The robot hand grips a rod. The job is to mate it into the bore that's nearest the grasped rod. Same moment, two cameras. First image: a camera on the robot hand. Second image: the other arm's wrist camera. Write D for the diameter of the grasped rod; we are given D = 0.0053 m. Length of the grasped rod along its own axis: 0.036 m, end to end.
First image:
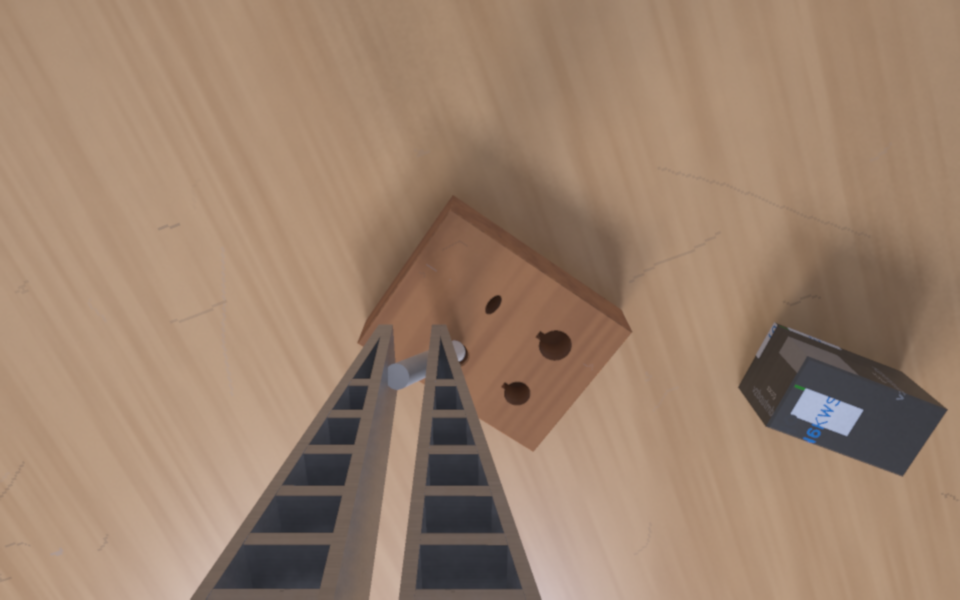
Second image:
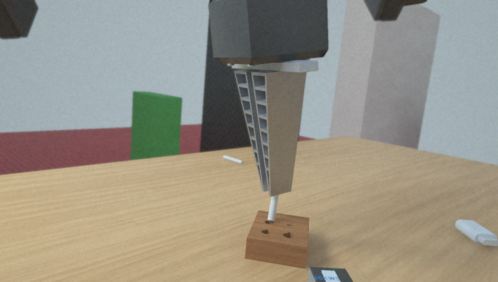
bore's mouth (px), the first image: [455, 354]
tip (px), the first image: [454, 351]
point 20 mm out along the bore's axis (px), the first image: [453, 391]
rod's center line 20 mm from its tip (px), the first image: [425, 364]
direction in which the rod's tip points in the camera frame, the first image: [0.29, -0.08, 0.95]
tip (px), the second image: [270, 220]
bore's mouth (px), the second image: [269, 222]
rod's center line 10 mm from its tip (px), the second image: [273, 207]
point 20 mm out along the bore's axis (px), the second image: [271, 196]
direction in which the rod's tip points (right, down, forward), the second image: [-0.19, 0.96, -0.20]
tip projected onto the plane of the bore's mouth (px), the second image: [270, 221]
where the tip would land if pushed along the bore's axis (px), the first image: [454, 349]

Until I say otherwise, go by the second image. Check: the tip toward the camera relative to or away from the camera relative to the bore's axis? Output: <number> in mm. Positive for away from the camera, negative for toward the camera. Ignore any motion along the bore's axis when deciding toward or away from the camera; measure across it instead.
1

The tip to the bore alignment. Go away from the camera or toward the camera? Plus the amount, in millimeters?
toward, 1 mm

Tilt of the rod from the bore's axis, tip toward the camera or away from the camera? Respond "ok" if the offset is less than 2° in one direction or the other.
toward

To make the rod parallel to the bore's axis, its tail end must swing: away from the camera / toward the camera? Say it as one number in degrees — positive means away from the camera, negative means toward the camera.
-22

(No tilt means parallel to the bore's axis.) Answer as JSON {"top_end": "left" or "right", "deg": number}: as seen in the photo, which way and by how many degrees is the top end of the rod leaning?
{"top_end": "right", "deg": 4}

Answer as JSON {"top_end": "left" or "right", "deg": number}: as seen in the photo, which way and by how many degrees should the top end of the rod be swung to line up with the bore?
{"top_end": "left", "deg": 4}

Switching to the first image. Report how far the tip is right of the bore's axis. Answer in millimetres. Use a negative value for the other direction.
0
